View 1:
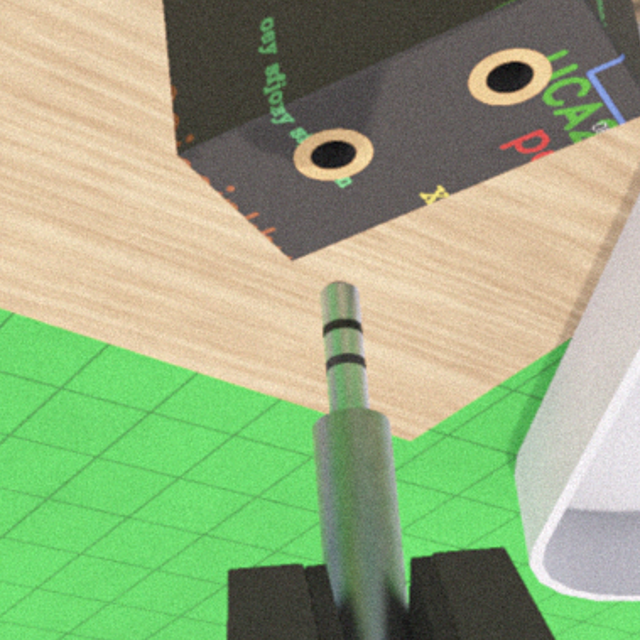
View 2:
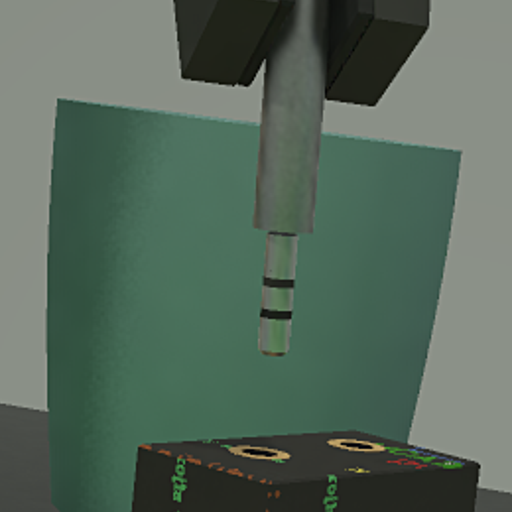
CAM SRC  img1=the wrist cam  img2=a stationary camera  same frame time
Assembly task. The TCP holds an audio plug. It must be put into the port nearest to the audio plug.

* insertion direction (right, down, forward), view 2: [-0.13, 0.97, 0.20]
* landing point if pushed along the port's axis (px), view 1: [324, 178]
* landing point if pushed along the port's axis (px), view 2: [261, 458]
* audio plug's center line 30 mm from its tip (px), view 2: [294, 82]
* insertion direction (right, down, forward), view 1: [-0.10, -0.91, 0.41]
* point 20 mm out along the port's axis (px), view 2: [278, 280]
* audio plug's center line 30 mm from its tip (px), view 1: [366, 598]
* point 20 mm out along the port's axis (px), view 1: [359, 344]
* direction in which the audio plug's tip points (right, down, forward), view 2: [-0.10, 0.97, 0.22]
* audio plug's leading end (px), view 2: [272, 354]
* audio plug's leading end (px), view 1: [338, 288]

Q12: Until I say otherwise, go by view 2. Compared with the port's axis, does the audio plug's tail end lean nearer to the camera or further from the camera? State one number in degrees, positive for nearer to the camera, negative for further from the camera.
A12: 1

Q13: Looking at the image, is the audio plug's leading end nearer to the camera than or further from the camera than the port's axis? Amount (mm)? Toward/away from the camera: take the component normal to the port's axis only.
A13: nearer, 3.4 mm
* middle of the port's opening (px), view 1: [333, 154]

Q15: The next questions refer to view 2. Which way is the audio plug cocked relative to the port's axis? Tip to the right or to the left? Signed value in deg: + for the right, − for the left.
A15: 2
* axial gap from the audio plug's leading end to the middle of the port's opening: 12.0 mm
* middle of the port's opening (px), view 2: [259, 453]

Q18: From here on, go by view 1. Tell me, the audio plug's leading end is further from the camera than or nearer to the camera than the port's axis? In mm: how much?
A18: further, 3.2 mm
